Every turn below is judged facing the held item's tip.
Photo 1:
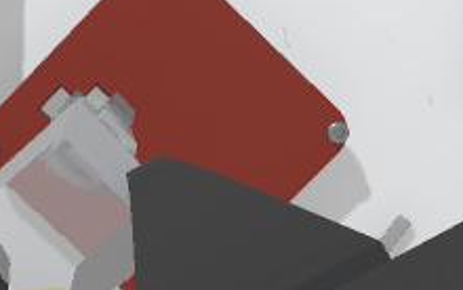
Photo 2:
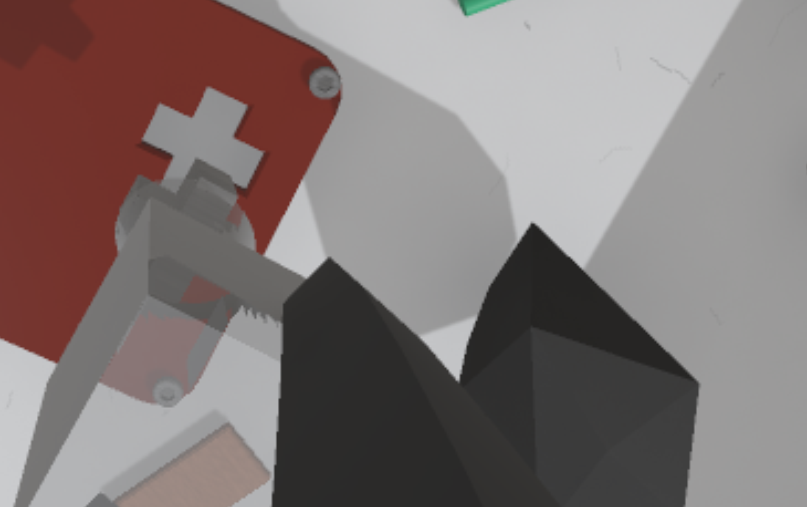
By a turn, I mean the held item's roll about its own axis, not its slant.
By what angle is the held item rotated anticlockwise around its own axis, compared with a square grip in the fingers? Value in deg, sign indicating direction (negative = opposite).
-13
